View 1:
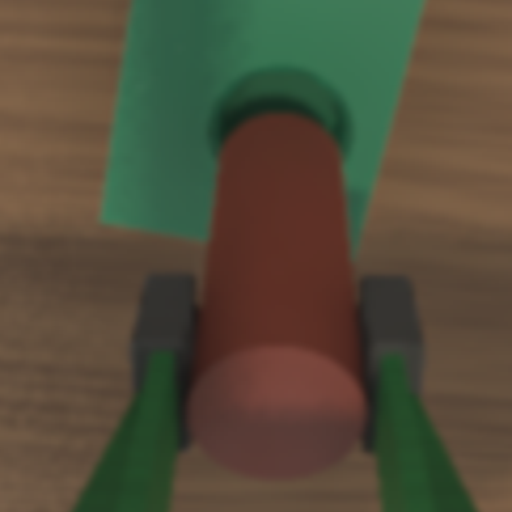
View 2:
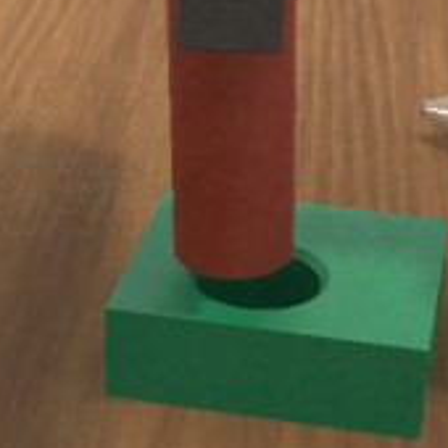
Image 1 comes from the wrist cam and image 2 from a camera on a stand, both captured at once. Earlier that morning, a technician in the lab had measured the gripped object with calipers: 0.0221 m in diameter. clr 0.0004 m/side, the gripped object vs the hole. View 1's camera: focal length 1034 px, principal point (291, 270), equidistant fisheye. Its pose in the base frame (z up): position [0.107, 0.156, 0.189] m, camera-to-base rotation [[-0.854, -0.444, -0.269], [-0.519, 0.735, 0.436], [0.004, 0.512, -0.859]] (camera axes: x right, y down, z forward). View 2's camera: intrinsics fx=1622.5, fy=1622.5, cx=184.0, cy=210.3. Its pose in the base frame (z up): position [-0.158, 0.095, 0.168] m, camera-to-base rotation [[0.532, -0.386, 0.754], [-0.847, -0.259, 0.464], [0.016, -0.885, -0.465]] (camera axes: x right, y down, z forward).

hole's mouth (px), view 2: (259, 273)
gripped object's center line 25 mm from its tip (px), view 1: (279, 244)
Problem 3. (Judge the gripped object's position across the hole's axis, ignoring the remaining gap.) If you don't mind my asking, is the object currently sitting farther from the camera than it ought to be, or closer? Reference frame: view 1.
farther
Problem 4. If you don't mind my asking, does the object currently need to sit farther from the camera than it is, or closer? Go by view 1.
closer
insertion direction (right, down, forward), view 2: [-0.02, 0.89, 0.47]
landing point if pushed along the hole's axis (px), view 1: (280, 158)
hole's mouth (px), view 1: (280, 134)
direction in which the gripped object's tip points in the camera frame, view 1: [0.00, -0.54, 0.84]
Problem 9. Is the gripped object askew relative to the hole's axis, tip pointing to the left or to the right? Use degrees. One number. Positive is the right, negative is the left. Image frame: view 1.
0
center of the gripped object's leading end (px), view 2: (233, 248)
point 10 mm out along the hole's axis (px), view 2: (261, 225)
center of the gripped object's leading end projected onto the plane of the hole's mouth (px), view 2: (232, 272)
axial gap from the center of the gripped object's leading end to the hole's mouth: 5.0 mm
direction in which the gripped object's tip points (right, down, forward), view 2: [0.02, 0.89, 0.46]
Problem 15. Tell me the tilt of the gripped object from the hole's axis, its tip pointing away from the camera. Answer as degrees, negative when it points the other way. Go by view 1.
-2
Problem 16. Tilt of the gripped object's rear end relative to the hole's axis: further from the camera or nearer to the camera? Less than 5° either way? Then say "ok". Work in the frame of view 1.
ok
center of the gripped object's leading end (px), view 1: (280, 170)
